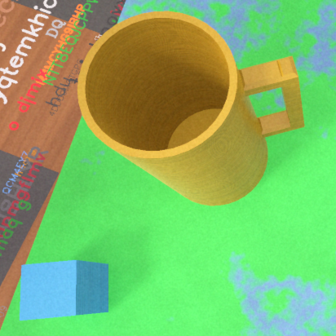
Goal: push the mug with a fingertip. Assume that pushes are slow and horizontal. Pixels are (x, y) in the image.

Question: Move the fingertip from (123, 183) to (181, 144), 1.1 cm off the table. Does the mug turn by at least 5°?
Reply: Yes.
